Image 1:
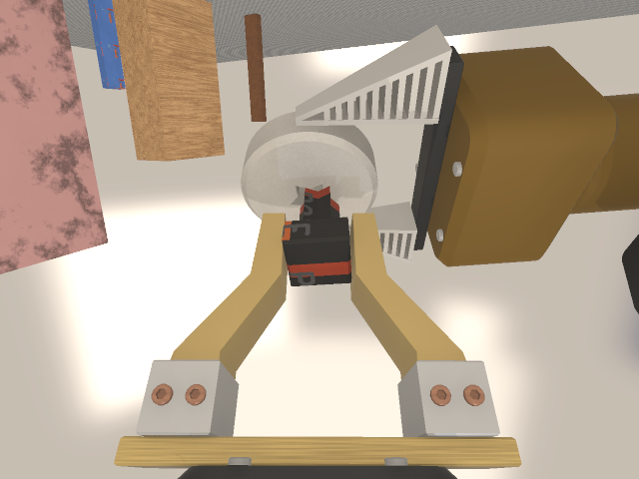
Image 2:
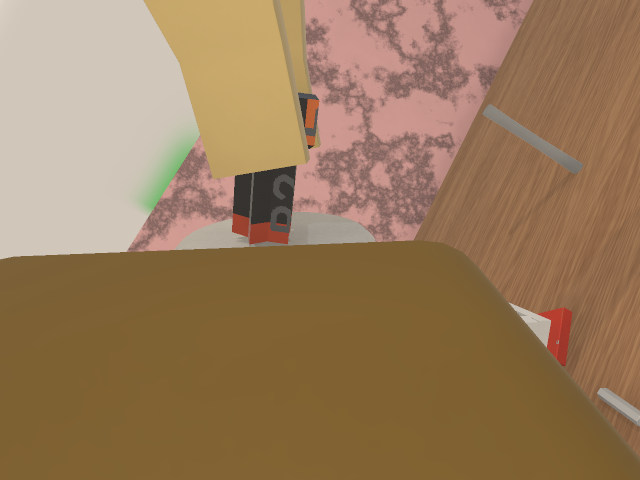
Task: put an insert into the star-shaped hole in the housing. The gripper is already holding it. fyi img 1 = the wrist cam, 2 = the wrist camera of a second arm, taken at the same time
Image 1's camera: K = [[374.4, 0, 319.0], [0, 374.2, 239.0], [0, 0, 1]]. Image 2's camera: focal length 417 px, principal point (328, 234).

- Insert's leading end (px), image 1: (319, 200)
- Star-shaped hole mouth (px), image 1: (310, 199)
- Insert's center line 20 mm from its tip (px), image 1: (318, 232)
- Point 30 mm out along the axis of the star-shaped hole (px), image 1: (308, 258)
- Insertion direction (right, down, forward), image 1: [0.00, -0.76, 0.65]
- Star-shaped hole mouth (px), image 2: (265, 236)
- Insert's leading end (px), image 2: (263, 235)
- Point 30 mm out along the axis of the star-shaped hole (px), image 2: (255, 121)
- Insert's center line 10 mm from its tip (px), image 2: (266, 198)
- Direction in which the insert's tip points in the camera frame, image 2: [-0.12, 0.94, 0.31]
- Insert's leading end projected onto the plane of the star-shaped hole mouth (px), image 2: (264, 240)
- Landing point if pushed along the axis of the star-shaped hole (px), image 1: (319, 198)
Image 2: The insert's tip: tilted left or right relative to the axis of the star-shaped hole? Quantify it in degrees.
9° left
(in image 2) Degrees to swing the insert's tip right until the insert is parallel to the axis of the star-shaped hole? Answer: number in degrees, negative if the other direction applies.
9
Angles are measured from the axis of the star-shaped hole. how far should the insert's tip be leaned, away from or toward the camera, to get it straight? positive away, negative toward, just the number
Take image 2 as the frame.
-2°
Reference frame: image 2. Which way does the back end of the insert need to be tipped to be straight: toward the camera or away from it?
The back end needs to be tipped away from the camera.
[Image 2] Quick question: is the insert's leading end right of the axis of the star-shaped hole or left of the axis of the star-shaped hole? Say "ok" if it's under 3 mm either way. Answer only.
ok
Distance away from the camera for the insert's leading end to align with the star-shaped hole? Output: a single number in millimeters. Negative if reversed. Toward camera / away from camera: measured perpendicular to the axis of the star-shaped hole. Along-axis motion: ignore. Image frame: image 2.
3.4
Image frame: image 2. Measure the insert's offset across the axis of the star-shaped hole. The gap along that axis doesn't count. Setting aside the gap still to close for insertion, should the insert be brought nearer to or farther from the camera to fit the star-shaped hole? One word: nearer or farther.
farther
